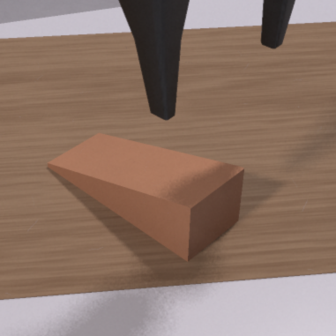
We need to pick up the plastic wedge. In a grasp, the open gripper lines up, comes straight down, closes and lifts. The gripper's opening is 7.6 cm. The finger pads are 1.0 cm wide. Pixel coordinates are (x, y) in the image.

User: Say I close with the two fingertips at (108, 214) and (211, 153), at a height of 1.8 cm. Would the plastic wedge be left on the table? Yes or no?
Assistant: No
